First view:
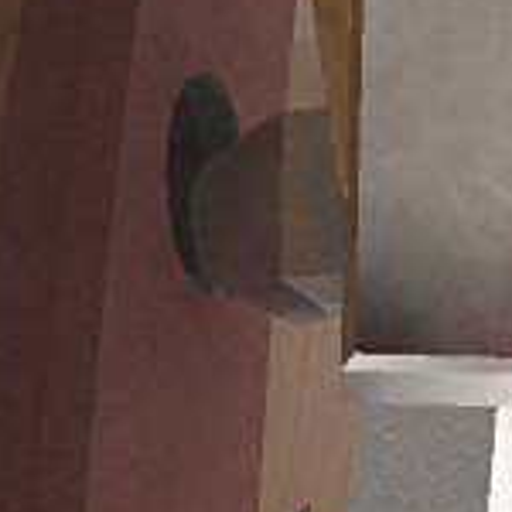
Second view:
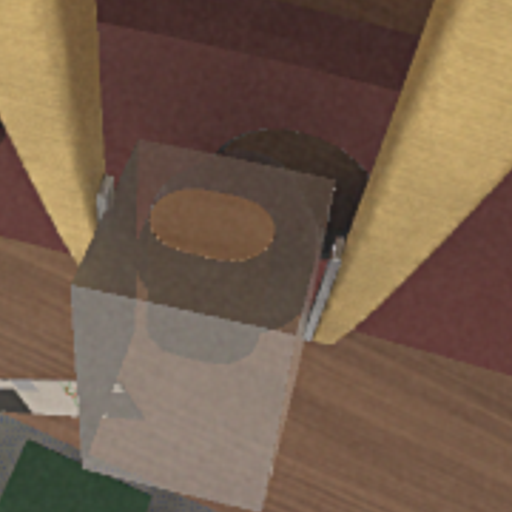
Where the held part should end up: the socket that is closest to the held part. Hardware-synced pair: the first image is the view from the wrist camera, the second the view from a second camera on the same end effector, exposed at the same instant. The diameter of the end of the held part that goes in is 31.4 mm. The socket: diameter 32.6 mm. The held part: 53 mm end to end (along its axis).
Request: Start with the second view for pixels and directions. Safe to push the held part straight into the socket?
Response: Not yet. Swing the held part's back end 3° left and 5° away from the camera, pivoting on its leading end. Move the held part 8.4 mm right and 0.9 mm away from the camera. Then push it straight in.

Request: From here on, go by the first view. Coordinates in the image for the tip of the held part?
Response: [218, 226]

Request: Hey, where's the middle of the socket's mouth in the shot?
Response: [209, 180]

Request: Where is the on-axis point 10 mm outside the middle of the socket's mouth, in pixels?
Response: [270, 178]

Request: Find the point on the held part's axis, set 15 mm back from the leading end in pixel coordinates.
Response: [313, 216]

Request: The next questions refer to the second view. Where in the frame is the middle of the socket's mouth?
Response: [293, 197]

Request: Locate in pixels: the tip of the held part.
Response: [249, 190]

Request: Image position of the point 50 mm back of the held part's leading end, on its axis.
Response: [180, 395]

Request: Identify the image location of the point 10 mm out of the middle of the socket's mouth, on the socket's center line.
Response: [280, 235]

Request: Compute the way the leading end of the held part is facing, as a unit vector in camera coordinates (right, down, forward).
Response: [0.24, -0.77, 0.60]

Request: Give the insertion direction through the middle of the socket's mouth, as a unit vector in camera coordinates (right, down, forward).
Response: [0.30, -0.80, 0.53]

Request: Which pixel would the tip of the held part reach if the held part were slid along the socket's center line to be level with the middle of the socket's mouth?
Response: [253, 179]

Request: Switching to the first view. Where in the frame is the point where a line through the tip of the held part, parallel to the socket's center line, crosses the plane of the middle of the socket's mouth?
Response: [199, 226]
